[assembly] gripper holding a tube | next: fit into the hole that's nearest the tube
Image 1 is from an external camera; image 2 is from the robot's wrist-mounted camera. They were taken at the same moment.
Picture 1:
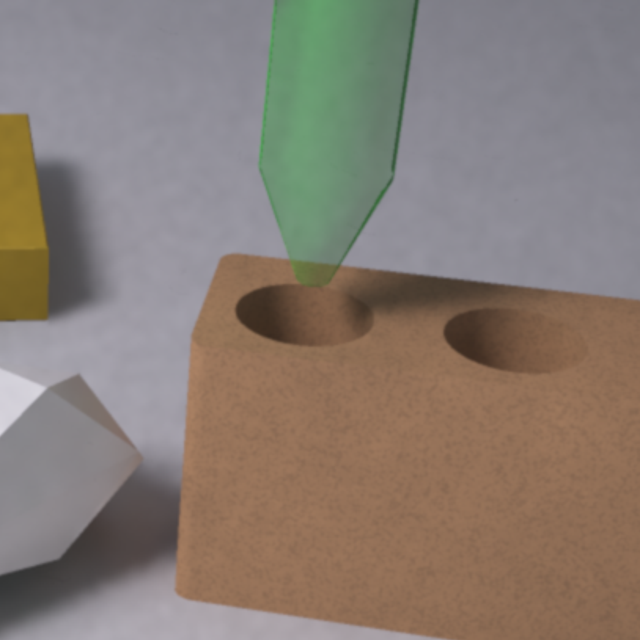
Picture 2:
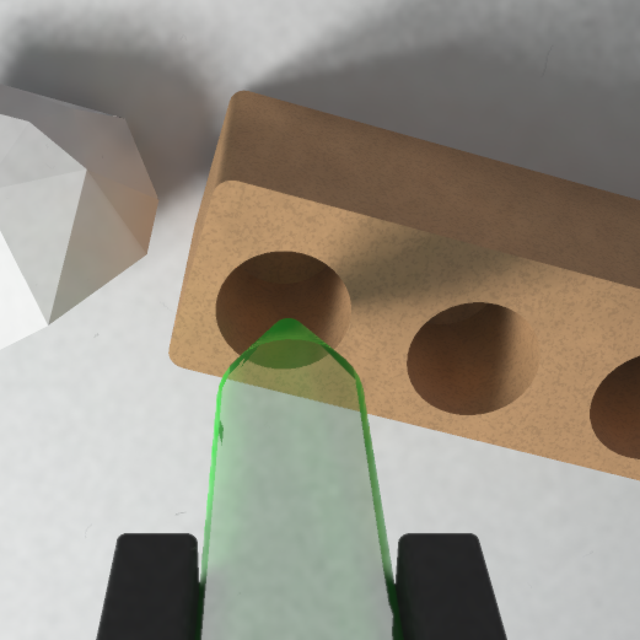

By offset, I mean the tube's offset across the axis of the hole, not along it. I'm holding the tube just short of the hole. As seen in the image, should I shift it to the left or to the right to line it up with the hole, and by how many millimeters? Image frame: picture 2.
To the left, 0.9 mm
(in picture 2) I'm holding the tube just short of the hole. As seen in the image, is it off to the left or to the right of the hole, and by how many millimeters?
To the right, 0.9 mm
